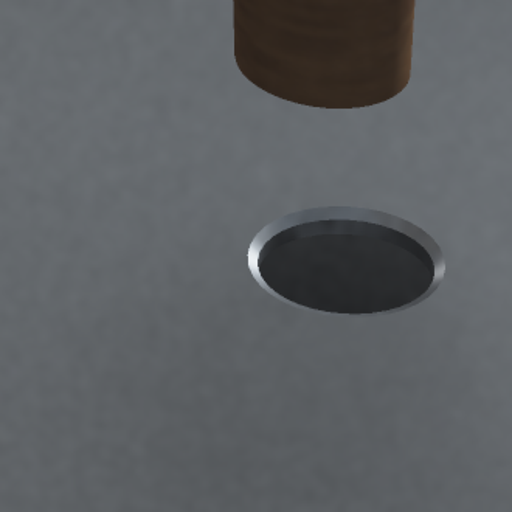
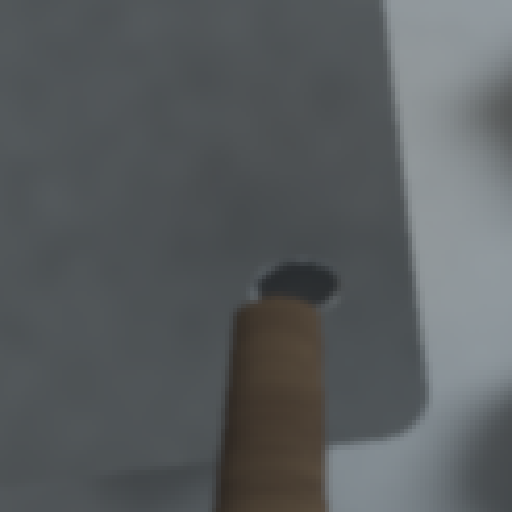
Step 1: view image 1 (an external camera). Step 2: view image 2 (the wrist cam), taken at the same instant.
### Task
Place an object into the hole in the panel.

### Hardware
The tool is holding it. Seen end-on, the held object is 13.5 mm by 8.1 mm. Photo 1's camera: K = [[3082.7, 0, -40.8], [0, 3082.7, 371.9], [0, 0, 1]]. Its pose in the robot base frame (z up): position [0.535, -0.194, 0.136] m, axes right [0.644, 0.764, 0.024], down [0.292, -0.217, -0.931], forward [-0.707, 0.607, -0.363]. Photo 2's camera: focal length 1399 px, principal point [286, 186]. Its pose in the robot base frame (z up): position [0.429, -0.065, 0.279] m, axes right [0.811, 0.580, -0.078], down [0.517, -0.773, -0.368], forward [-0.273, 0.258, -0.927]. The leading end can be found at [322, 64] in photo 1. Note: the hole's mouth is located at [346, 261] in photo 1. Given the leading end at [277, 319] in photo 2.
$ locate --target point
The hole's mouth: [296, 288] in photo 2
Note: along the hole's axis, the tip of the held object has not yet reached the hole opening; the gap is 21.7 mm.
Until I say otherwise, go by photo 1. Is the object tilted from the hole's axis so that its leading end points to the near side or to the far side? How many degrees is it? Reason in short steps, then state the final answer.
If it were straight, the object would be seen about 35° from end-on
It's seen about 34° from end-on
Its back end leans 35 - 34 = 1° to the near side, so its leading end points to the far side
=> far side, 1°
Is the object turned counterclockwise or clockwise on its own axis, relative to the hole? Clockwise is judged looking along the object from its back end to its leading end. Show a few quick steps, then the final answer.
Across its leading end, its midline runs from [236, 50] to [408, 78]
Matched to the hole, that would run from [235, 60] to [410, 69]
So it's rolled about 8° clockwise
=> clockwise
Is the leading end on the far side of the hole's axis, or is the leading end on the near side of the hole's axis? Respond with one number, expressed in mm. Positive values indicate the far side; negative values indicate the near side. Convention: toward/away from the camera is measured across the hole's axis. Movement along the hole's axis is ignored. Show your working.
Photo 1: leading end at [322, 64], hole at [346, 261]
Photo 2: leading end at [277, 319], hole at [296, 288]
Let g be the gap along the axis, d the offset away from photo 1's camera, and s the offset to the right in photo 1
s ≈ -2.8 mm
In photo 1 it looks 14.8 mm out along the axis: 0.52 g + 0.85 d + 0.01 s = 14.8
In photo 2 it looks 4.6 mm out along the axis: 0.37 g - 0.92 d - 0.1 s = 4.6
Solving: g = 21.8 mm, d = 4.1 mm
=> 4.1
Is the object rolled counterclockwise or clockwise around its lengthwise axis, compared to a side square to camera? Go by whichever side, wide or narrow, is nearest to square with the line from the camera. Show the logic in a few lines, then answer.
Across its leading end, its midline runs from [236, 50] to [408, 78]
Square to the camera, that would run from [234, 64] to [410, 65]
So it's rolled about 11° clockwise
=> clockwise
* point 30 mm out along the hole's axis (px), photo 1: [361, 46]
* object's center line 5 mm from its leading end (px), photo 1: [322, 27]
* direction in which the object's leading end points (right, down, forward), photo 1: [0.09, 0.47, 0.88]
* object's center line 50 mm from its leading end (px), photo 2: [271, 494]
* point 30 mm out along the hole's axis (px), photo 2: [299, 363]
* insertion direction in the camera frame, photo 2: [-0.01, -0.30, 0.95]
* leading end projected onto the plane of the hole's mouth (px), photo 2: [276, 268]
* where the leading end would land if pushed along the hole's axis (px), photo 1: [314, 217]
